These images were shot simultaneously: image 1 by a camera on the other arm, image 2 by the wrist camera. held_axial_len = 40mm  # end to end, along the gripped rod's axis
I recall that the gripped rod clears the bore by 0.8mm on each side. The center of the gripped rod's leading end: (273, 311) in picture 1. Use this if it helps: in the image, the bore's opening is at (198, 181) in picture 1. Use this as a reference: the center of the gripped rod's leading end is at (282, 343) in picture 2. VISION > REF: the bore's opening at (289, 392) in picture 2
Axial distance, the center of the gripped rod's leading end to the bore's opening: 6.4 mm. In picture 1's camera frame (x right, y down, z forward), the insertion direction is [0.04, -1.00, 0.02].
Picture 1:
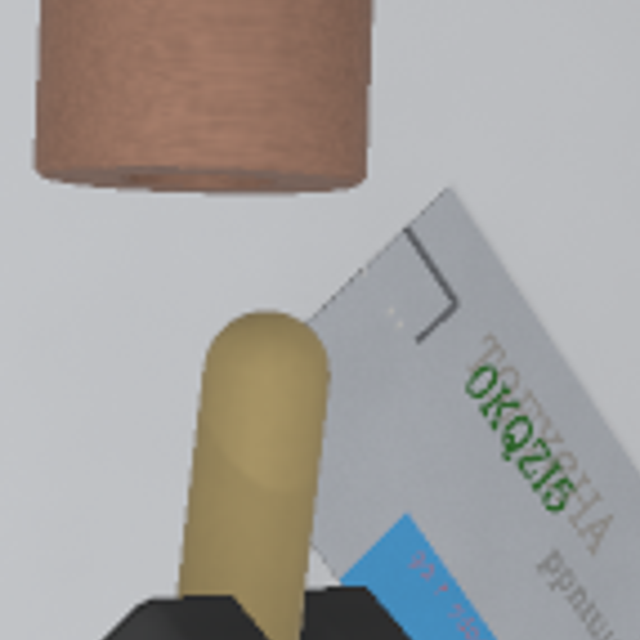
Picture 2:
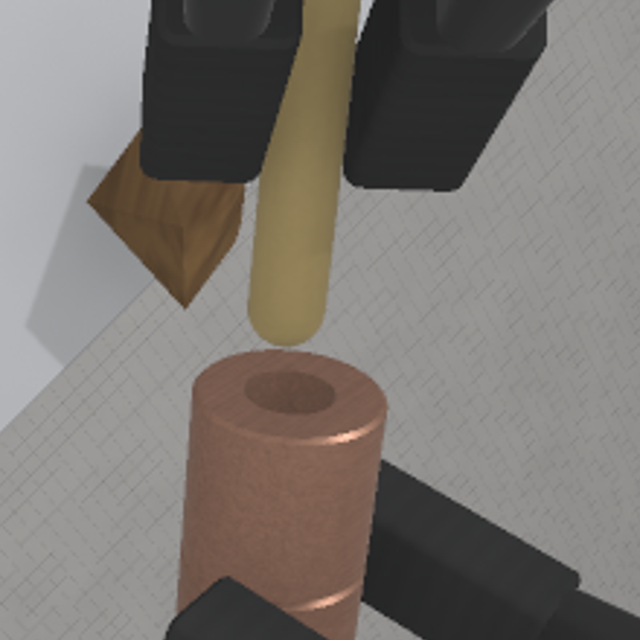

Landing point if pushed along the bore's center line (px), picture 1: (278, 182)
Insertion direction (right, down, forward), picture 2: [-0.01, 0.86, 0.51]
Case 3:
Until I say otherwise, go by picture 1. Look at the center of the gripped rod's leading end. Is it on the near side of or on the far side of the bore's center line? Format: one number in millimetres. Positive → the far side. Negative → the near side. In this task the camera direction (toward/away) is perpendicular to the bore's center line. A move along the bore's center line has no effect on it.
-0.3
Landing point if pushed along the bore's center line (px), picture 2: (275, 412)
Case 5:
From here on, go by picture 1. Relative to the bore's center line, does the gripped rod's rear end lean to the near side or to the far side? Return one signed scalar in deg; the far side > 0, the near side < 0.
2
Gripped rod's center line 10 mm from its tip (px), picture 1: (250, 511)
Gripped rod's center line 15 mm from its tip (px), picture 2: (301, 164)
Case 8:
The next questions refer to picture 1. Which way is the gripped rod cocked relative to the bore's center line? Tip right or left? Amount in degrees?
Right, 4°
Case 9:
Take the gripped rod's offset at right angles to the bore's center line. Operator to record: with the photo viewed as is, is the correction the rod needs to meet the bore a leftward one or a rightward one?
Leftward
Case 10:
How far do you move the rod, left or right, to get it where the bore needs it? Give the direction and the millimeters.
4.0 mm left
